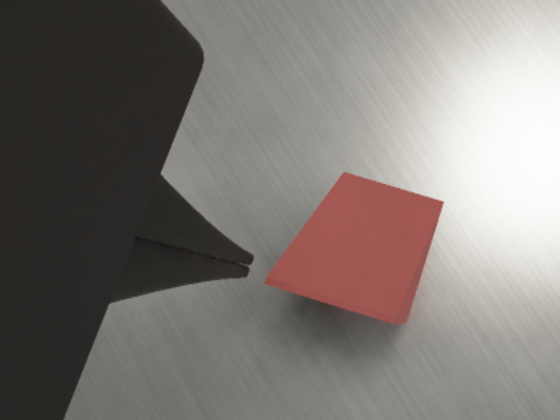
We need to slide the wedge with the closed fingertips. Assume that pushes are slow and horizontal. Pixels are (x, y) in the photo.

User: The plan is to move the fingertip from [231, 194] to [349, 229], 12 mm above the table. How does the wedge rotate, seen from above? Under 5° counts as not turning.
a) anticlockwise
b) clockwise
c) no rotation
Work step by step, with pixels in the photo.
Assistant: In the photo, it goes mostly right.
The center of mass is at [362, 259].
The push's line passes above the center of mass.
Pushing right, above the center of mass, turns it clockwise.
Answer: b
